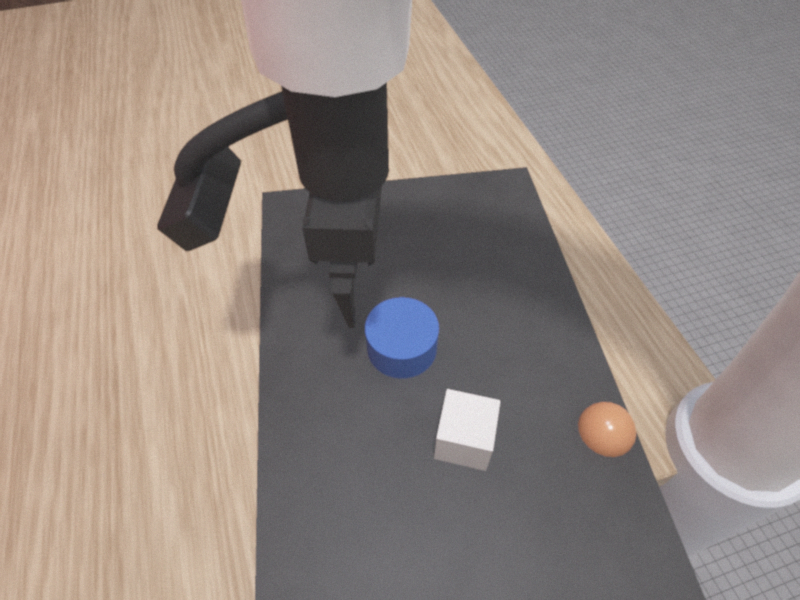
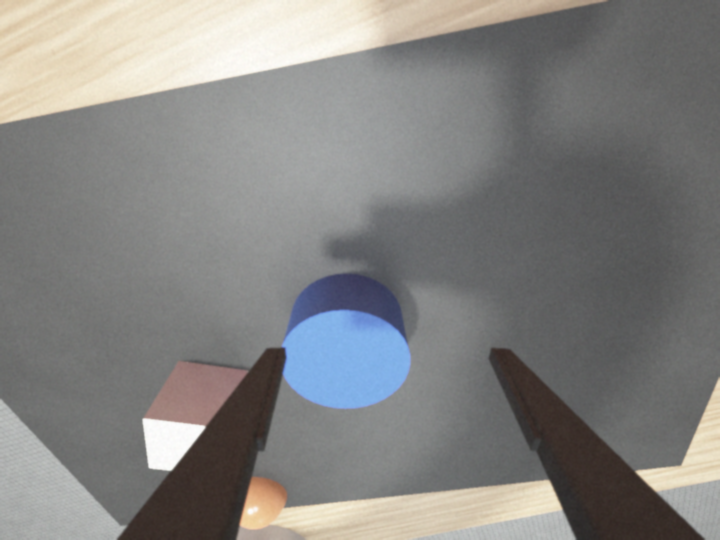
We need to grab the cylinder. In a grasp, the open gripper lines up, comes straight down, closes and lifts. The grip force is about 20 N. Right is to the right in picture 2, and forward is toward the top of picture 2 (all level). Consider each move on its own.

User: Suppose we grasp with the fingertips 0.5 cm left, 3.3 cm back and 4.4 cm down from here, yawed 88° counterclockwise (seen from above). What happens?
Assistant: It's held firmly, and lifts cleanly.

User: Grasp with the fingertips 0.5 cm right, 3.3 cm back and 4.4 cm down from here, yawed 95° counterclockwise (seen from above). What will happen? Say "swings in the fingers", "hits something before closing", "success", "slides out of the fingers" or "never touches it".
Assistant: slides out of the fingers

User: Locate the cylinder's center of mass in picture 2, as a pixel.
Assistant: (346, 340)

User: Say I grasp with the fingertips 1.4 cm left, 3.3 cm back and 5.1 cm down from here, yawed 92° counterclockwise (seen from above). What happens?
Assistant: It's held firmly, and lifts cleanly.

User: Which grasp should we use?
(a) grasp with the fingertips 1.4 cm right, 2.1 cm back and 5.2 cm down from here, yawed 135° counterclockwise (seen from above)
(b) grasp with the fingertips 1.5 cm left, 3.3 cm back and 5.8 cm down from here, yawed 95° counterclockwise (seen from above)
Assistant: (b)

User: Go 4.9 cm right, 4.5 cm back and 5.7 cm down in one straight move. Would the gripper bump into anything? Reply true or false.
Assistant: true

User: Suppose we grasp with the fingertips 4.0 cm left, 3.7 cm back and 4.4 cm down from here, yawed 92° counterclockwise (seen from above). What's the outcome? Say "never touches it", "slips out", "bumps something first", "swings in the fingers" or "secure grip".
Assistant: slips out

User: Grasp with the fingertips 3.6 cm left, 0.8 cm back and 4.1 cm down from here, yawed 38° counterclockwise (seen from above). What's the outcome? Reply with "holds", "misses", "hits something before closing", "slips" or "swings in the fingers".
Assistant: misses

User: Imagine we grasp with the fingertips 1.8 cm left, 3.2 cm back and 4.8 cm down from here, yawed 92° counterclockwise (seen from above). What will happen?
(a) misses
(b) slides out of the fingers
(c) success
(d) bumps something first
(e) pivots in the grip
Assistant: c

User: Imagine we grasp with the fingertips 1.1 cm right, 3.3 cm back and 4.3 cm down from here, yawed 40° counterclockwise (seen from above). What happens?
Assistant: A finger hits the cylinder on the way in.
